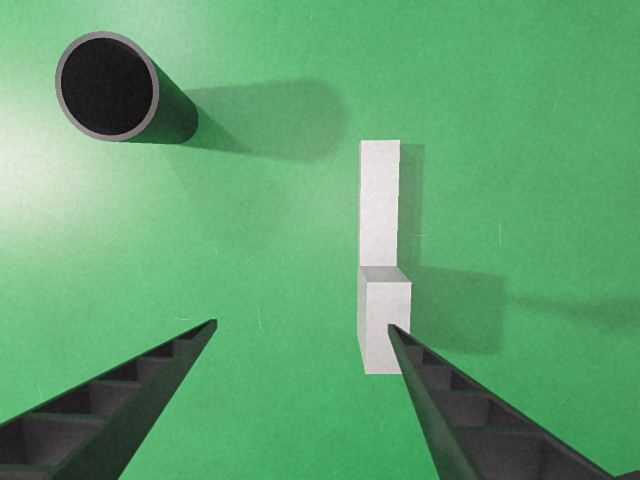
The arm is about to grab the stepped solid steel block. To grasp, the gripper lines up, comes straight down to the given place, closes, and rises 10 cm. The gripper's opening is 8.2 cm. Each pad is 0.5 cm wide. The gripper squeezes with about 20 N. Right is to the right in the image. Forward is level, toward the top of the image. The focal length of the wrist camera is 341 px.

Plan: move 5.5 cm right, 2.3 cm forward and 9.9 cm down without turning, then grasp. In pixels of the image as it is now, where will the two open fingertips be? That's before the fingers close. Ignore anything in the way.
(328, 244) and (437, 247)

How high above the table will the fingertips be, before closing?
3.8 cm

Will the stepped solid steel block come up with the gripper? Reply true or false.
false
